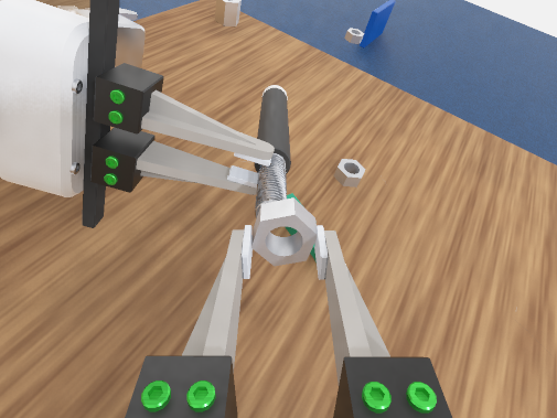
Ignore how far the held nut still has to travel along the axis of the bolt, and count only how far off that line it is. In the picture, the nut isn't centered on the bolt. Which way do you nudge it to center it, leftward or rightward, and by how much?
Leftward, 4.5 mm
